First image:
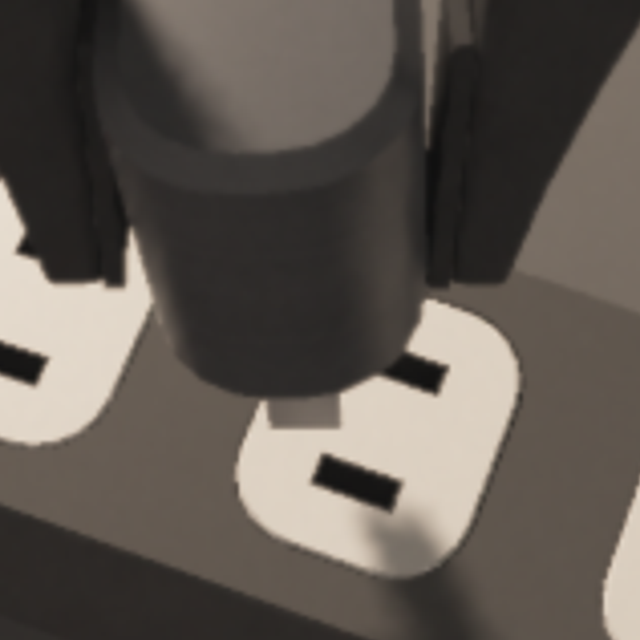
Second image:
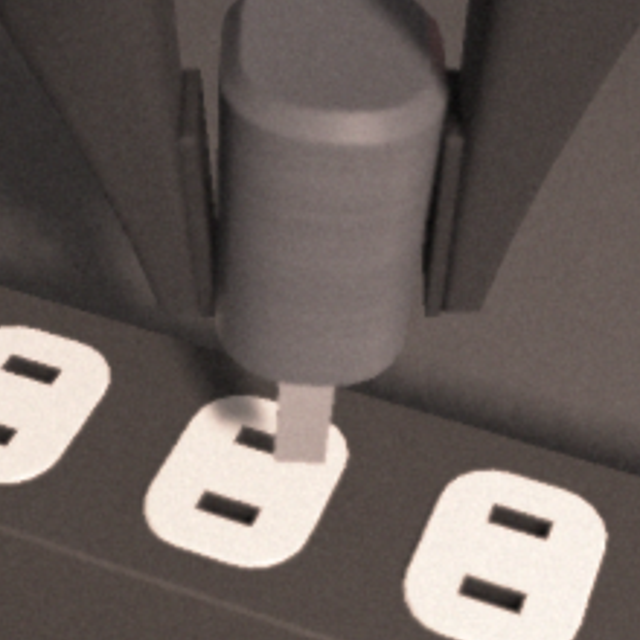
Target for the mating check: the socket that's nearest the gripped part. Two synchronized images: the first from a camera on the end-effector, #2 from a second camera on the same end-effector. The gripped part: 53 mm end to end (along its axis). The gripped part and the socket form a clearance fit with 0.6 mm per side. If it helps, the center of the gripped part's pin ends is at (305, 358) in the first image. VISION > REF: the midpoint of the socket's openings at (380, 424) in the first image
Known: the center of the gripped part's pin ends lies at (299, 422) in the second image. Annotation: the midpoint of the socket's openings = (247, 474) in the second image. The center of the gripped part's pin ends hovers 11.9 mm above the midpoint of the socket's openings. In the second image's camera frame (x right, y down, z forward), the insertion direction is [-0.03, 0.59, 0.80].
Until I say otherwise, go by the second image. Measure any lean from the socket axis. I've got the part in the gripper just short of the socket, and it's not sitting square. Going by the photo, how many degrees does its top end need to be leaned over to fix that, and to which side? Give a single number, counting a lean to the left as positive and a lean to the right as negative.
3°
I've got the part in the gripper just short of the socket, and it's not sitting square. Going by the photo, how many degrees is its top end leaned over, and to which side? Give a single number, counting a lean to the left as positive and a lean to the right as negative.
-3°
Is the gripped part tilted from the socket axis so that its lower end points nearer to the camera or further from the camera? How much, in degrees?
further, 1 degree
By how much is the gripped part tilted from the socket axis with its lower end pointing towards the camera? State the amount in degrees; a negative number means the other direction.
-1
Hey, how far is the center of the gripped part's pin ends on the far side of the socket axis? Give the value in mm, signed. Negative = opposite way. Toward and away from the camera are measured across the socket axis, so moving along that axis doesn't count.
-1.6
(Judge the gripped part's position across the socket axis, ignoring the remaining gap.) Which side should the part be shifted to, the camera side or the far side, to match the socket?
The far side, 1.6 mm.
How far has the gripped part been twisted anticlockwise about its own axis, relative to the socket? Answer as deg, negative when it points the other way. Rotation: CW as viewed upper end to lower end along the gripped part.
21
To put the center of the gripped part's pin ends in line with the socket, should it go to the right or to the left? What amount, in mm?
left, 6.9 mm
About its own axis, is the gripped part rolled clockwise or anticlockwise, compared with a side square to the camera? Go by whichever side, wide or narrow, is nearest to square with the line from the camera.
anticlockwise
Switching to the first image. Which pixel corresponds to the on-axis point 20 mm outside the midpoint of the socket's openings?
(386, 332)
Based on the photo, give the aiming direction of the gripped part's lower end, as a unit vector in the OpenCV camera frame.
[0.08, 0.28, 0.96]
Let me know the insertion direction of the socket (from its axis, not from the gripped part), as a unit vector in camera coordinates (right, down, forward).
[0.03, 0.26, 0.96]
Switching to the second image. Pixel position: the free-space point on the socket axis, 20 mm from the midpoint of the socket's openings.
(243, 366)
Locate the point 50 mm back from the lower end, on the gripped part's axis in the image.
(332, 63)
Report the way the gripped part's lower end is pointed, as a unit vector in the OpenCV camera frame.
[-0.08, 0.58, 0.81]
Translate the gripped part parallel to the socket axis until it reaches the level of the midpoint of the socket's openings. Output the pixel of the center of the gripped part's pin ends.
(298, 483)
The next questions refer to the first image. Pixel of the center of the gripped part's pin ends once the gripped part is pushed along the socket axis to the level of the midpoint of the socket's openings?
(307, 410)
